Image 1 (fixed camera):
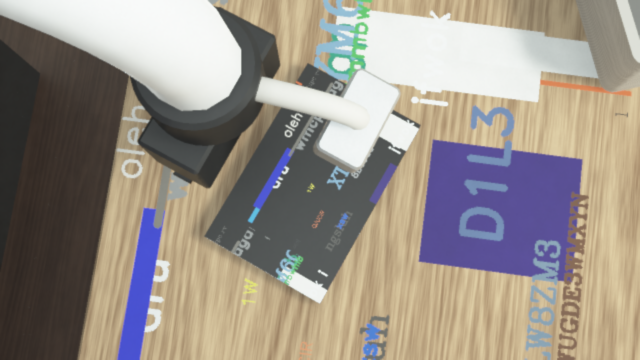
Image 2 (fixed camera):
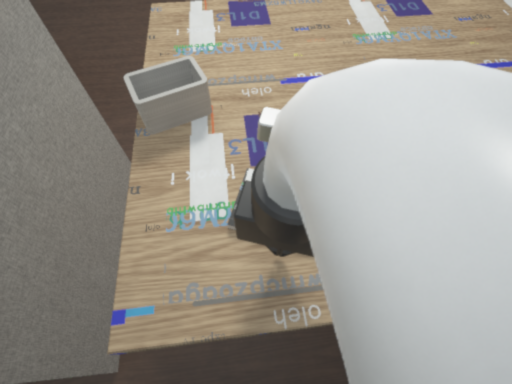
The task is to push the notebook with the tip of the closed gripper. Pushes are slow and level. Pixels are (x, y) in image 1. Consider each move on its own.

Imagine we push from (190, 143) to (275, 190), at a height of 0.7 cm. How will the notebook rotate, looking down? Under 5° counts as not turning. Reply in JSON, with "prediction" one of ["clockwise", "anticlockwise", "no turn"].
{"prediction": "anticlockwise"}

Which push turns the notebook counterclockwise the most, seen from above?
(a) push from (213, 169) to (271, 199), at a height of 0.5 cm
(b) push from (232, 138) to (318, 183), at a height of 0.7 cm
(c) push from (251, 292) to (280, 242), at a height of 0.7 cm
(a)

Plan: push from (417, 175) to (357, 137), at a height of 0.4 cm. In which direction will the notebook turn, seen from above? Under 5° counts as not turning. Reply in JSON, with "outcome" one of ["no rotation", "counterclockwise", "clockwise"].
{"outcome": "counterclockwise"}

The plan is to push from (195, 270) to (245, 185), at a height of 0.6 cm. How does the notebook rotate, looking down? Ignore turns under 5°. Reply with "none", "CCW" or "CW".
CW

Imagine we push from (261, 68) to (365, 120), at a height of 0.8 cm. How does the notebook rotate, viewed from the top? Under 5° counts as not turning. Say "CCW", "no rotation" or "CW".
CW

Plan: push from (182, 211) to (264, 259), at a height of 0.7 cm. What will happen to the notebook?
It slides, and turns counterclockwise by about 25° (seen from above).
